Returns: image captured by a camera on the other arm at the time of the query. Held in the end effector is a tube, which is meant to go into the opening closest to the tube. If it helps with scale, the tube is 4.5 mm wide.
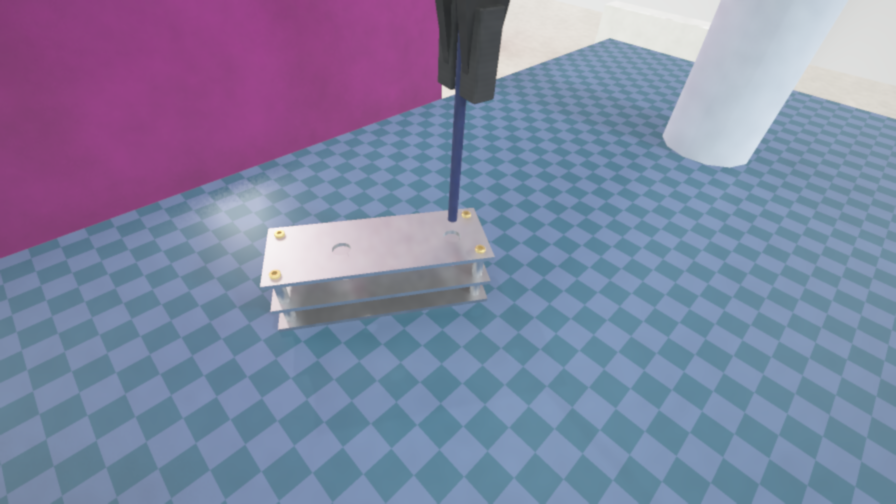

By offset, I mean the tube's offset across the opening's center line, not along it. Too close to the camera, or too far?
Too far.

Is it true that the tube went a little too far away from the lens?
Yes
